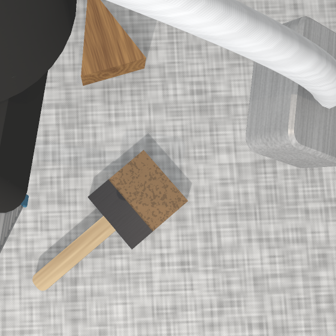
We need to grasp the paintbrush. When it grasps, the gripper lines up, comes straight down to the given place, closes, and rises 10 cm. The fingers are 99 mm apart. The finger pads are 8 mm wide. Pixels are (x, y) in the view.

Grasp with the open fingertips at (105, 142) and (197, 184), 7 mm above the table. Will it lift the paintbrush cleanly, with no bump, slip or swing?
No
